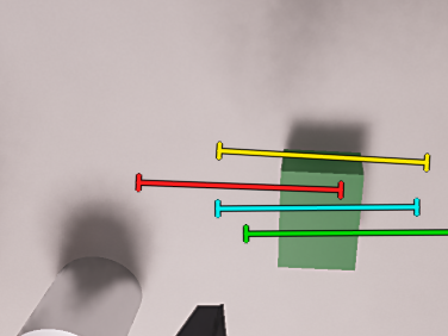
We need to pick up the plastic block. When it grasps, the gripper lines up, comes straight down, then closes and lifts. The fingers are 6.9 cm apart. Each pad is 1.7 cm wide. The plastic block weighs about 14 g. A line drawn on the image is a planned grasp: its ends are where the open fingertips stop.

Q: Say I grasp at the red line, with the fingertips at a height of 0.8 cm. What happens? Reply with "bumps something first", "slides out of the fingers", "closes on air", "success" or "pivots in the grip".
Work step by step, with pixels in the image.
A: Open fingertips: (138, 182) and (340, 190)
Way in: a finger hits the plastic block at (342, 223).
Answer: bumps something first
